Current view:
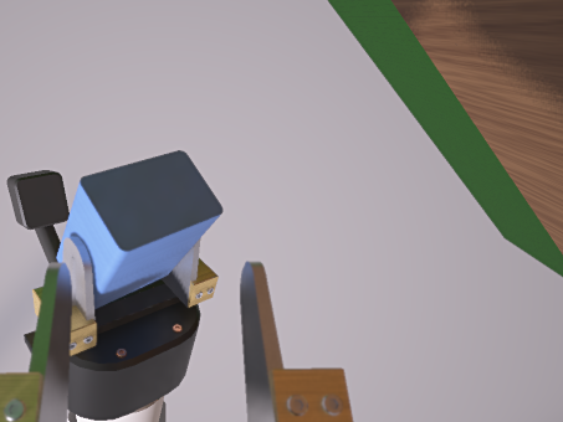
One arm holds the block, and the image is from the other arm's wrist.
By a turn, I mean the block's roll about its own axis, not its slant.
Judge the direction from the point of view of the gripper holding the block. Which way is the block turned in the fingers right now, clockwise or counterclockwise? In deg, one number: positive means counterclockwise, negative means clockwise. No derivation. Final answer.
-5
